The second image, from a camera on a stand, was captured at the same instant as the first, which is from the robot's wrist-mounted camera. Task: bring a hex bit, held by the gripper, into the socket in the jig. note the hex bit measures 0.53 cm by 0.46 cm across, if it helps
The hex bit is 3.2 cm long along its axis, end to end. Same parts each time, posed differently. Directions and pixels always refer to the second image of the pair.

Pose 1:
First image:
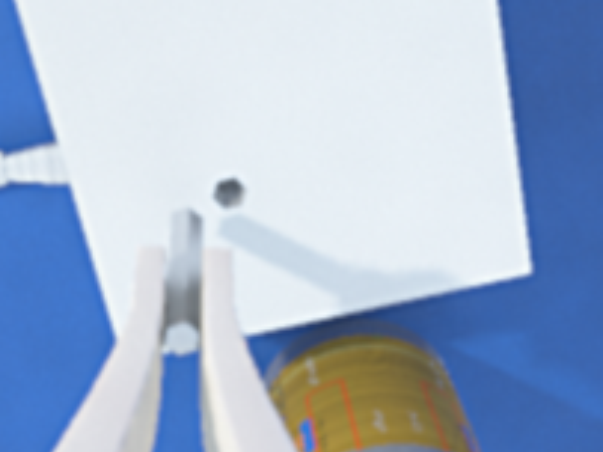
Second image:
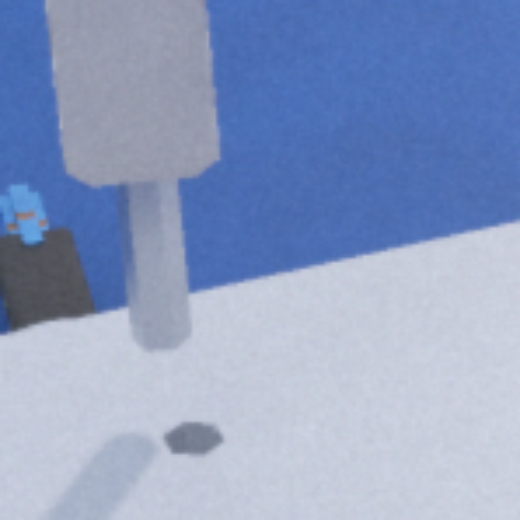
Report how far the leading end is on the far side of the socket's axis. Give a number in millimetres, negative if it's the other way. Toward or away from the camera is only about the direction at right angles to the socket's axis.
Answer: +6.5
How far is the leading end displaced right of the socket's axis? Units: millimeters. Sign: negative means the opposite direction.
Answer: -2.1
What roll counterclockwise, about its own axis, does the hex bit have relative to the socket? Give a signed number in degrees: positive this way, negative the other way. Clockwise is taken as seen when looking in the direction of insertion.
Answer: +8

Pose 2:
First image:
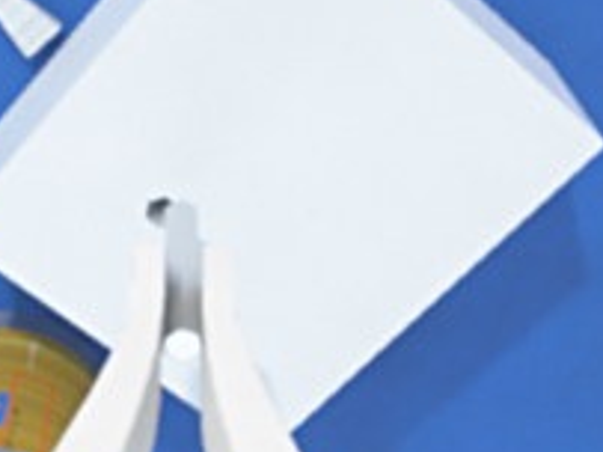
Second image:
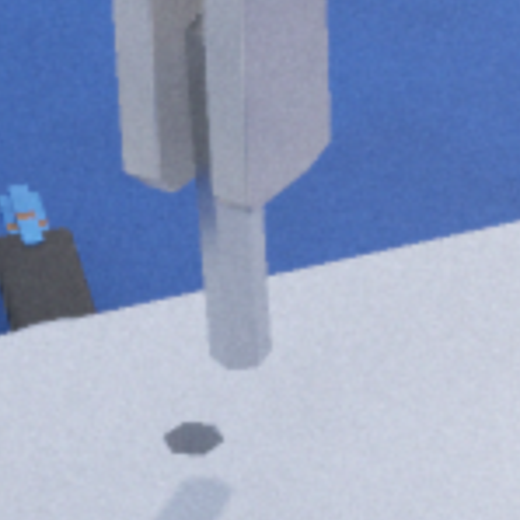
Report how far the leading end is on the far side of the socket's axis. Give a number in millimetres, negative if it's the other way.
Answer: +1.2
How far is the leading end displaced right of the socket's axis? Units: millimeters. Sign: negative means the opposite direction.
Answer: +4.4
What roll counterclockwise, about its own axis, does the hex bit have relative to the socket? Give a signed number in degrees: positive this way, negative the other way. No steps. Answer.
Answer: +16

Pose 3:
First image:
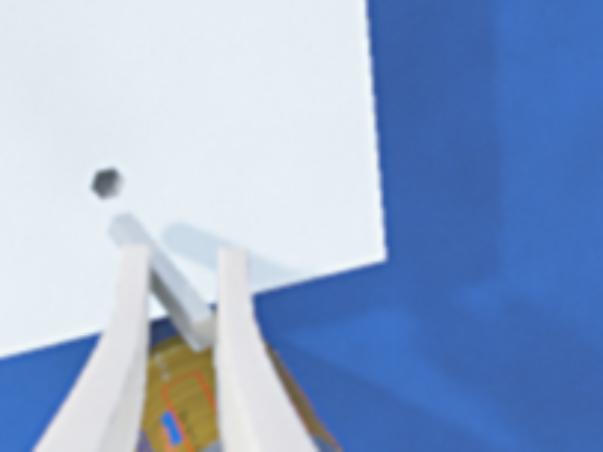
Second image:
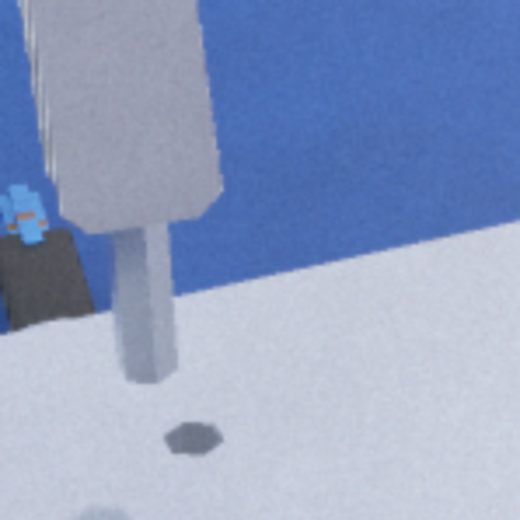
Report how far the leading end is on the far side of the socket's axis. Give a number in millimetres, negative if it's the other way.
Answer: -0.9
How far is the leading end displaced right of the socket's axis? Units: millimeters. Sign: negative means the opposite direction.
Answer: -3.4
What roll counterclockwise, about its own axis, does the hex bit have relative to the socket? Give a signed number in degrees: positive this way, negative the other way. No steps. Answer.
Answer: -1

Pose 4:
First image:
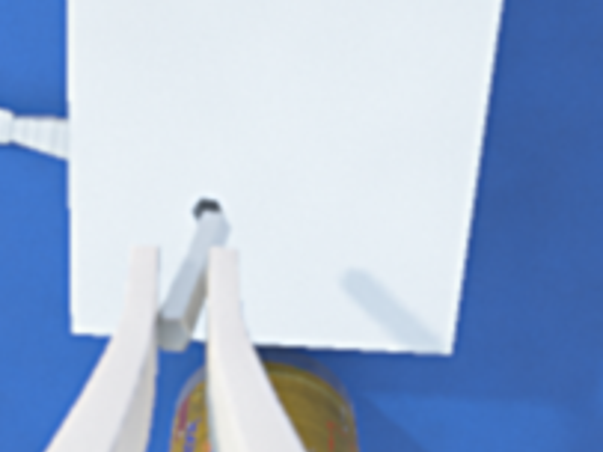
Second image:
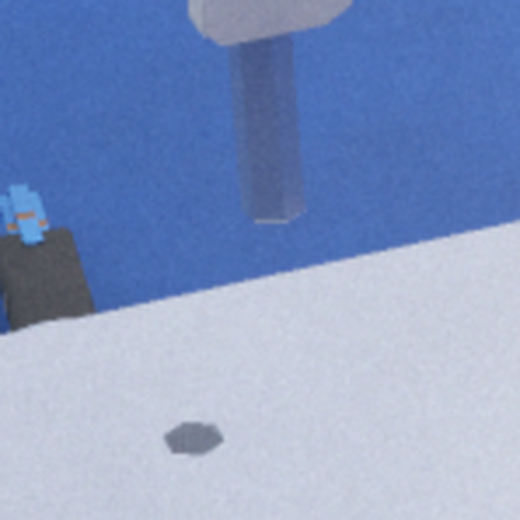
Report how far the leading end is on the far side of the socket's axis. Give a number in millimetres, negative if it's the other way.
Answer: +0.7
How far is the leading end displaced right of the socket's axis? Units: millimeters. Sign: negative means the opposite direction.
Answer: +7.7
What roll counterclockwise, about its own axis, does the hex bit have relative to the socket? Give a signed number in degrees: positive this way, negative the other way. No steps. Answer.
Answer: +4

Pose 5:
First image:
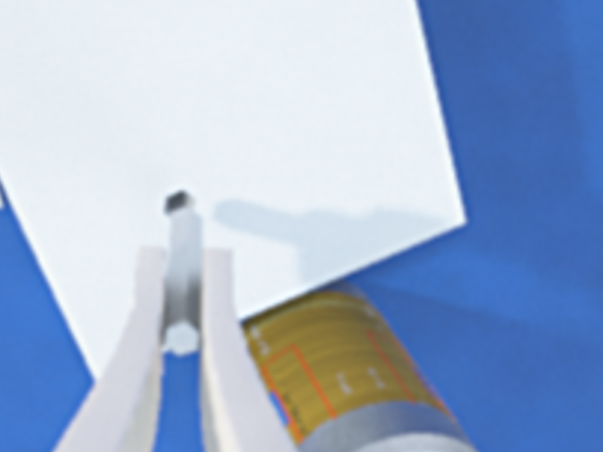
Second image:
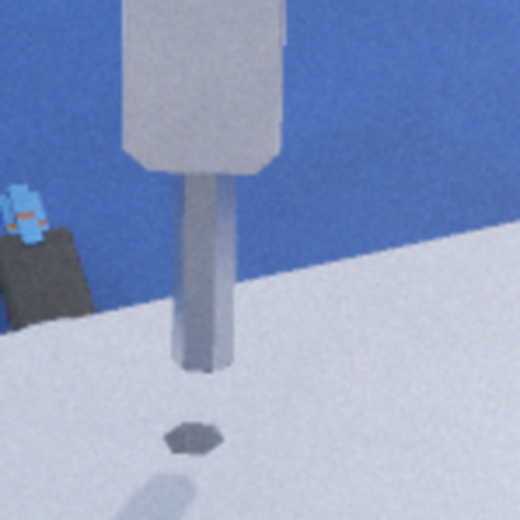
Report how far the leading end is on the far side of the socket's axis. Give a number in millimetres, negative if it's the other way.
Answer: +0.8
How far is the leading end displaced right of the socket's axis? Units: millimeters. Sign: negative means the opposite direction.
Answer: +1.1
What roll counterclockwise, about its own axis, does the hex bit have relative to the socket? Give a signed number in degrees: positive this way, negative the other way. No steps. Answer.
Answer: +2
